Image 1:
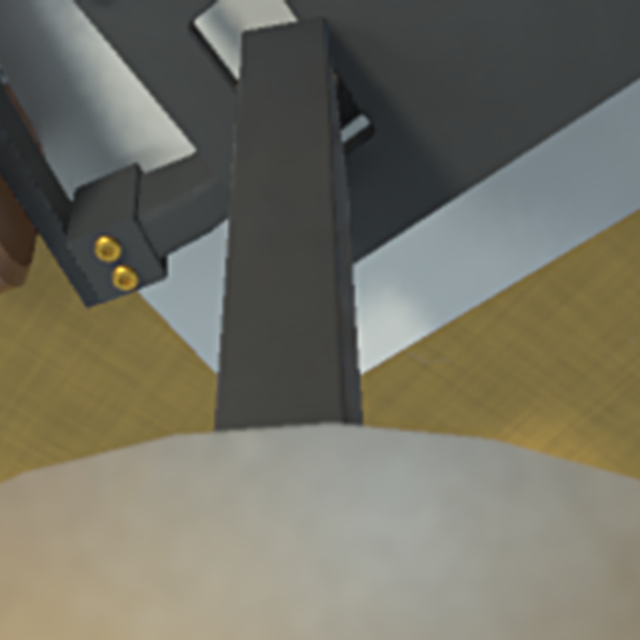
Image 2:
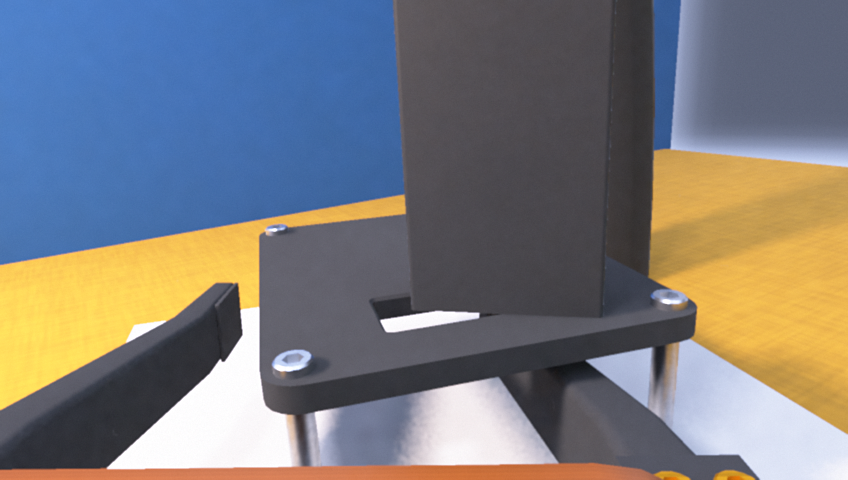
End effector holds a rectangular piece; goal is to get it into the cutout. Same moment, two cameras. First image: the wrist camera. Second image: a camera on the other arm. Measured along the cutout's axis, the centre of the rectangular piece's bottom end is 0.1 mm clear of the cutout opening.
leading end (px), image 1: (298, 120)
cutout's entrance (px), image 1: (284, 81)
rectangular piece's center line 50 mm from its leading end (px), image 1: (298, 258)
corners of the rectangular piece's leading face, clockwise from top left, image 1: (240, 30), (326, 15), (349, 200), (273, 212)
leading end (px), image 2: (506, 298)
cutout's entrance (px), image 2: (468, 300)
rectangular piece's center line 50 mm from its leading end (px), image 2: (504, 37)
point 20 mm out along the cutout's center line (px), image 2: (465, 204)
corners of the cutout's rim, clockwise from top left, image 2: (371, 299), (533, 275), (570, 301), (387, 331)
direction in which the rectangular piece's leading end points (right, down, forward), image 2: [0.05, 0.96, 0.28]
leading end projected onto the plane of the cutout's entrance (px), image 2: (506, 298)
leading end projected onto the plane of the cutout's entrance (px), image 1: (298, 120)

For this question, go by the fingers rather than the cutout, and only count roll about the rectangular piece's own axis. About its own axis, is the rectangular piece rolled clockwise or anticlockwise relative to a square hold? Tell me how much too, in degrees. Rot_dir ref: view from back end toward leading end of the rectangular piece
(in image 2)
anticlockwise, 10°

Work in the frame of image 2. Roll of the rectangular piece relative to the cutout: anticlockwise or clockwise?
clockwise

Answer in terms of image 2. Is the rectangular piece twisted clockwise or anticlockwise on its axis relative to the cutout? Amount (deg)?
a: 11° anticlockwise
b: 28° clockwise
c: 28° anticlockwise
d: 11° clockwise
b

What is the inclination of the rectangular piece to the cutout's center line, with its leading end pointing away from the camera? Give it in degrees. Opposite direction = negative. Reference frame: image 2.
0

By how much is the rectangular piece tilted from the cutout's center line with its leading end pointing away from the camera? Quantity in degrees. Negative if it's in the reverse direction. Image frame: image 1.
0
